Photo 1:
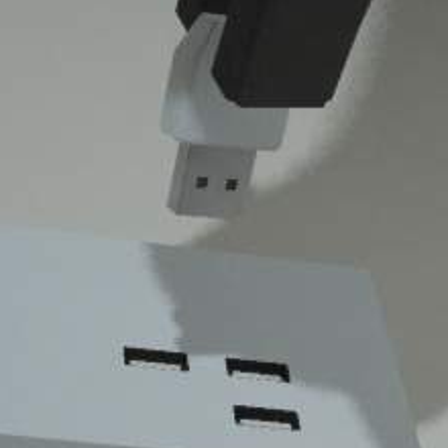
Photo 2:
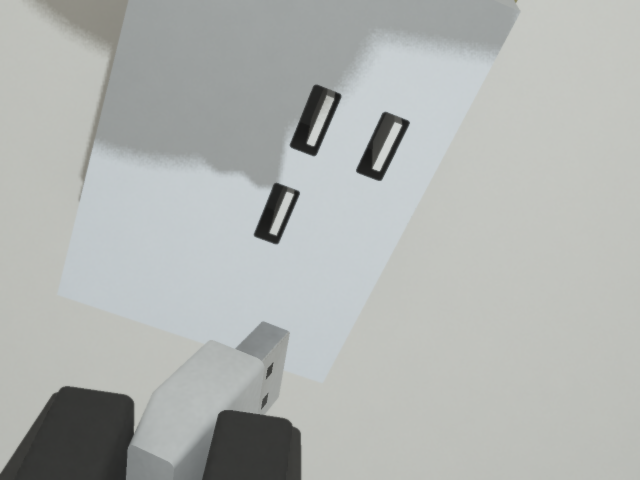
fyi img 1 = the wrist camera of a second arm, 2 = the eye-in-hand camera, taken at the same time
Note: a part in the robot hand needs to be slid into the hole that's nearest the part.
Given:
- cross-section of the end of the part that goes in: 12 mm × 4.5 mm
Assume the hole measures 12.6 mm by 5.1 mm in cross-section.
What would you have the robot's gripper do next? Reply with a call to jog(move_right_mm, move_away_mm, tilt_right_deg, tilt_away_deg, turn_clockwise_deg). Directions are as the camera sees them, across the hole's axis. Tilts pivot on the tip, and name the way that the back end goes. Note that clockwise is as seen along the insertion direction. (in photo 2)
jog(-3.8, -1.7, 21, 4, 13)
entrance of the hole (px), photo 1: (156, 359)
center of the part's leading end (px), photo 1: (203, 213)
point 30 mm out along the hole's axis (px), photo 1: (196, 234)
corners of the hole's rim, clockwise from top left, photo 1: (122, 346), (187, 353), (189, 372), (124, 365)
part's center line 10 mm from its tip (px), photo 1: (216, 153)
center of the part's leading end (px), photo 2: (271, 359)
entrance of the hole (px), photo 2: (276, 214)
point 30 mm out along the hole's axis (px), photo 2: (254, 314)
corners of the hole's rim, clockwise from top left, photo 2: (274, 181), (301, 191), (278, 245), (252, 236)
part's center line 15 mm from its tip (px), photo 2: (218, 418)
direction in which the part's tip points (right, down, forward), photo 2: [0.39, -0.37, 0.84]
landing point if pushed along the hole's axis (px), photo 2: (294, 226)
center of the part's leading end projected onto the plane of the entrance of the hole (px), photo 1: (152, 373)
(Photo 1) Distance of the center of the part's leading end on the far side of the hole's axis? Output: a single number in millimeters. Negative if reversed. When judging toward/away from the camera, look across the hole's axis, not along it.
-4.1
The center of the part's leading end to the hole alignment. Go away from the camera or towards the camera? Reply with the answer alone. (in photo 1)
away
